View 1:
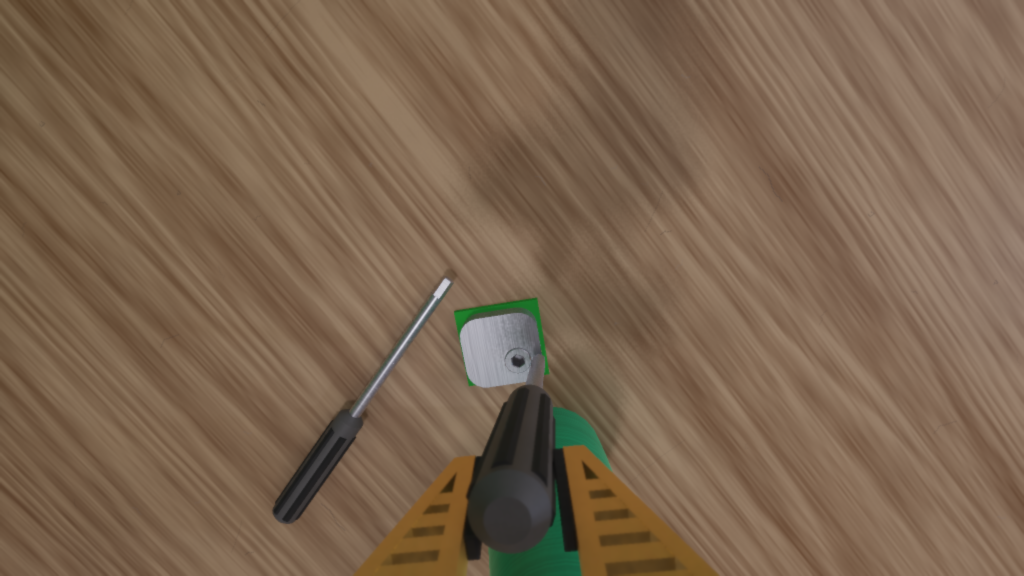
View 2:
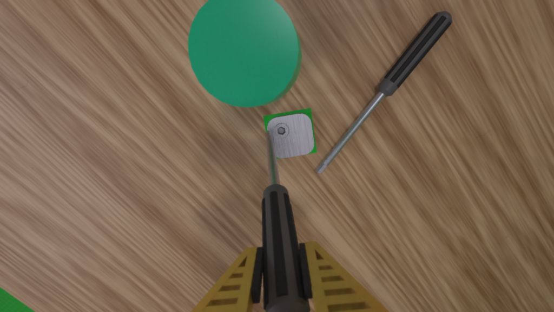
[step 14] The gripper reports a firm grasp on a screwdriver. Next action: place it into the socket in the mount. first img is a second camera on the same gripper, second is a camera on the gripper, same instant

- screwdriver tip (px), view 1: (539,359)
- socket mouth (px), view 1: (517,361)
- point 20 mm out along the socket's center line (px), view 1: (517,379)
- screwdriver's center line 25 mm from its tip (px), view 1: (537,369)
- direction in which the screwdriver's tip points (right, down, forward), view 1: [0.09, -0.01, 1.00]
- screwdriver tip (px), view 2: (269,133)
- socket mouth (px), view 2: (281,130)
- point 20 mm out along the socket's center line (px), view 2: (281,134)
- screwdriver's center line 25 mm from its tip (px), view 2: (270,146)
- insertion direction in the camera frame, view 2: [0.01, -0.24, 0.97]
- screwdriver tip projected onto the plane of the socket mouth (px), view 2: (269,133)
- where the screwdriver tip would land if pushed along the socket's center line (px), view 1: (538,357)

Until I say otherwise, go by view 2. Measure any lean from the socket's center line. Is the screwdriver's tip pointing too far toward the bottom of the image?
No

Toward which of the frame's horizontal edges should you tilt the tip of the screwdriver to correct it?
Toward the bottom edge

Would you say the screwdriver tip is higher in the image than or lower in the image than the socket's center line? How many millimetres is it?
lower, 2 mm

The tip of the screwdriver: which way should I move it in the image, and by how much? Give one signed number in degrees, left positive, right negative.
-4°

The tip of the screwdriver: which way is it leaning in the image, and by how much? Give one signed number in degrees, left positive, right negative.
4°

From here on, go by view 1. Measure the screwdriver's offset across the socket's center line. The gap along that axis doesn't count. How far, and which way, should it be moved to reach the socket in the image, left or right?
10 mm left

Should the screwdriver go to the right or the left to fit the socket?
It should go to the left.

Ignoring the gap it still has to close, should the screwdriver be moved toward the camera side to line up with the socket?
No

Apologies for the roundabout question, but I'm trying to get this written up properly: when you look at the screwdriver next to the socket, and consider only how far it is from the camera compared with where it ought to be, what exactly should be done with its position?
Move it farther from the camera
